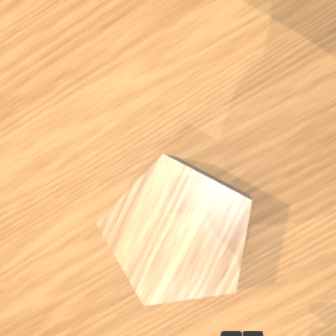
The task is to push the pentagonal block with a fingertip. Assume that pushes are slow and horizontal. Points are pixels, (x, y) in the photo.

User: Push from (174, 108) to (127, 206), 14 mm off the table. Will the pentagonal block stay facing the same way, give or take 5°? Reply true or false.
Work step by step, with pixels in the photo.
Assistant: In the photo, it goes mostly down.
The center of mass is at (184, 230).
The push's line passes left of the center of mass.
Pushing down, left of the center of mass, turns it counterclockwise.
Answer: false
